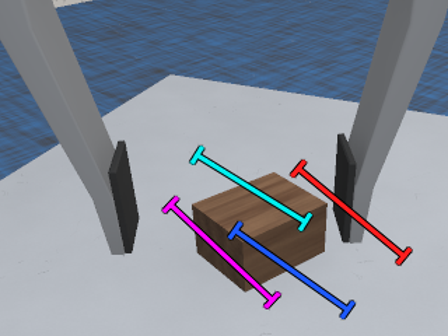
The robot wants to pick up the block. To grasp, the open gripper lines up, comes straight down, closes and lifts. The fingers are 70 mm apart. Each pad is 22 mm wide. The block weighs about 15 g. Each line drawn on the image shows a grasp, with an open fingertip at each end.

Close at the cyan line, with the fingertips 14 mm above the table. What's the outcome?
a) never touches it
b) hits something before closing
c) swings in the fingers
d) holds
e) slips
b
